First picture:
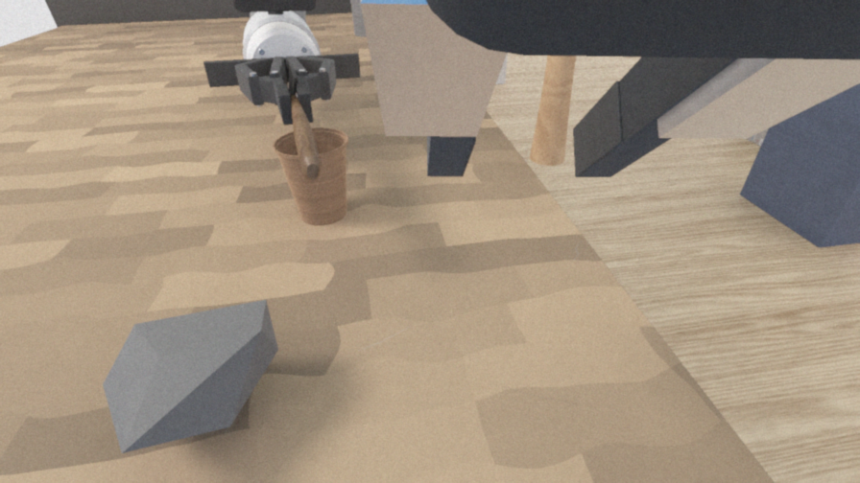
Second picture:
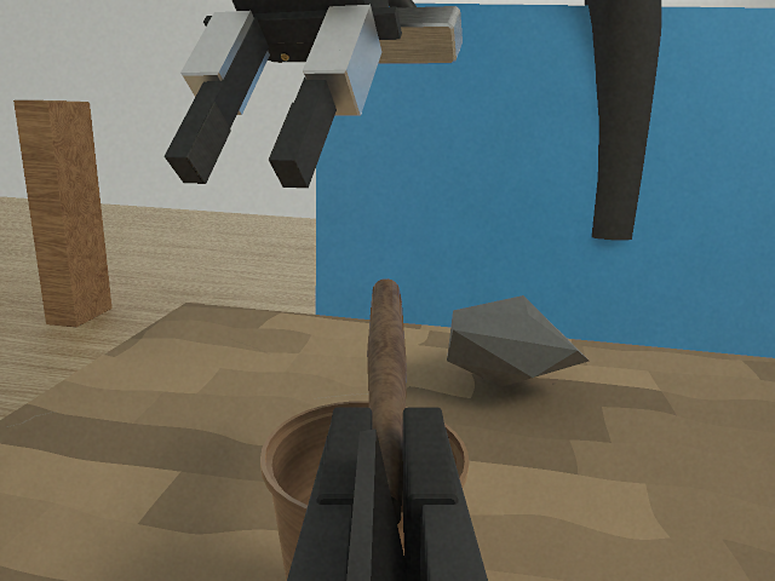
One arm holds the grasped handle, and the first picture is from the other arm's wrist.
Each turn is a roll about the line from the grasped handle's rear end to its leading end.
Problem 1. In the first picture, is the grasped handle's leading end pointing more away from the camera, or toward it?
Toward
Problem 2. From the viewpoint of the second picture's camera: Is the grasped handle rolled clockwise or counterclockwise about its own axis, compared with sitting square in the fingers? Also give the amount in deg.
Counterclockwise, 11°
